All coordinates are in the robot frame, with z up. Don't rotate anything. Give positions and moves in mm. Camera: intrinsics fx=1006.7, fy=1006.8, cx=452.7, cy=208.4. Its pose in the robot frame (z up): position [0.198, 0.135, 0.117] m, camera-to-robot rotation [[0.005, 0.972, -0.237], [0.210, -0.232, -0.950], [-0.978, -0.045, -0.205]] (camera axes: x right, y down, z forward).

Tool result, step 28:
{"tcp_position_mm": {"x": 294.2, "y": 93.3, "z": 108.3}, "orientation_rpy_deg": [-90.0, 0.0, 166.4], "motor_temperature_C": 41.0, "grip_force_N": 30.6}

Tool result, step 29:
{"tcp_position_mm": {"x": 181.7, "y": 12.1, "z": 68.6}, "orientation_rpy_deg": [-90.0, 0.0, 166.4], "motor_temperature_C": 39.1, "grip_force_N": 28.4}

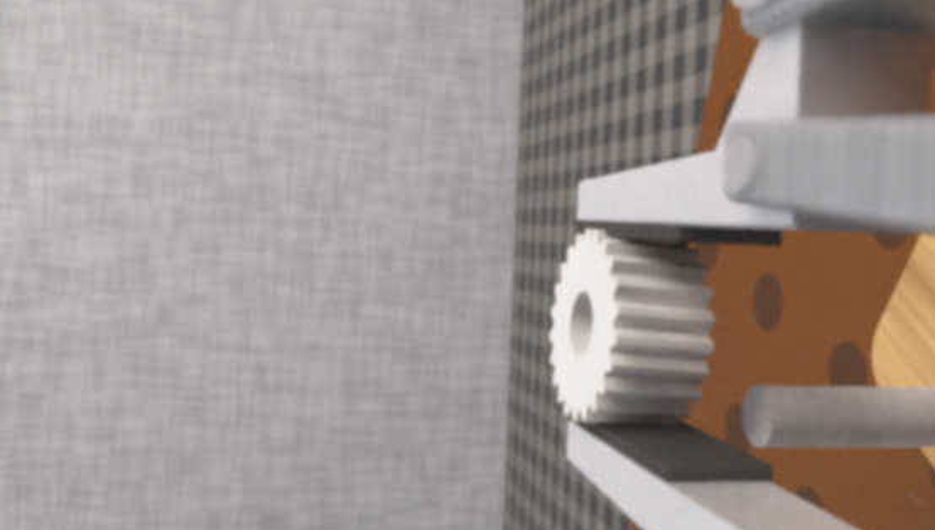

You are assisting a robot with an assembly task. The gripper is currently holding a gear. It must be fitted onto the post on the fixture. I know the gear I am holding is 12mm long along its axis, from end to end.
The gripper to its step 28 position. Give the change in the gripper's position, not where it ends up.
{"x": 112.5, "y": 81.2, "z": 39.7}
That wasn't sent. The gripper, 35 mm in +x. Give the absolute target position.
{"x": 216.7, "y": 12.1, "z": 68.6}
